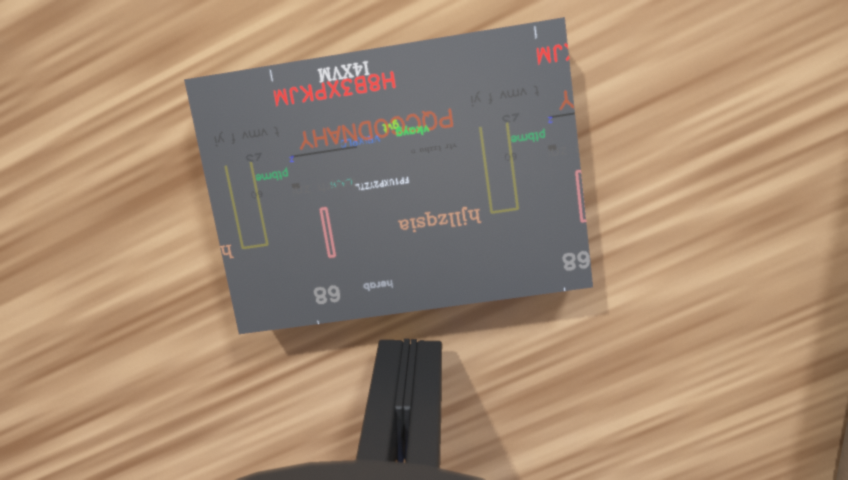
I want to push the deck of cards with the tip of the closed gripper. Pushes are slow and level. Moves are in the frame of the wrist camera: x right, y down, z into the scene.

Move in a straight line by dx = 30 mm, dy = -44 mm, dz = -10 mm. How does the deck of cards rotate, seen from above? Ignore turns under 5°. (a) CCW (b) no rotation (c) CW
a
